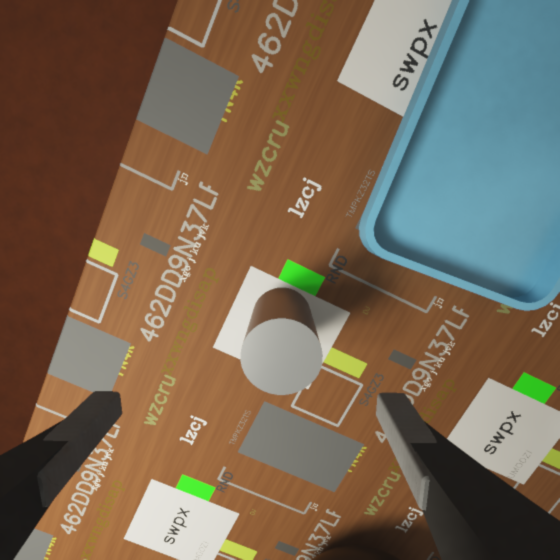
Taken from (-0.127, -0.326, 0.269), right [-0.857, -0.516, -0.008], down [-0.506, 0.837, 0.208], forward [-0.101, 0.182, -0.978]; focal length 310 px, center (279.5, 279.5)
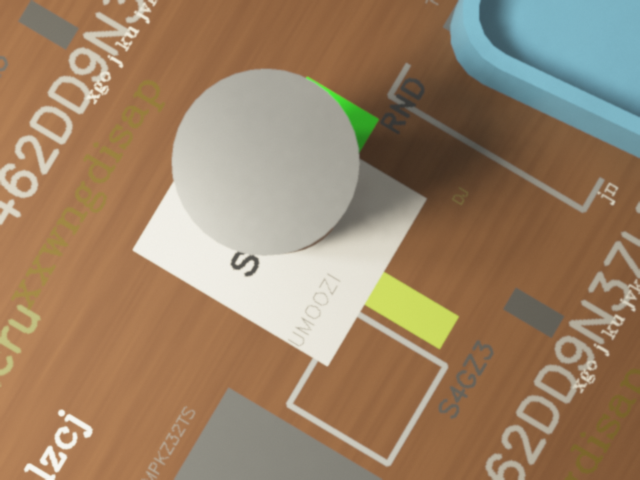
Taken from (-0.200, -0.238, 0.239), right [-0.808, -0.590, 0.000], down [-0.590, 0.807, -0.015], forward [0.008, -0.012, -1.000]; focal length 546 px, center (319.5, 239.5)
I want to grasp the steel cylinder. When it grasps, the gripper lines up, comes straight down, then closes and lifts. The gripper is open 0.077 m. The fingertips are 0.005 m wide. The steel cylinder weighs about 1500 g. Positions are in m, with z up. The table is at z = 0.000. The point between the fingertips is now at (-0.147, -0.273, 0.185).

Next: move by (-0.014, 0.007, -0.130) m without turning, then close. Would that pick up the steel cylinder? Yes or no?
No
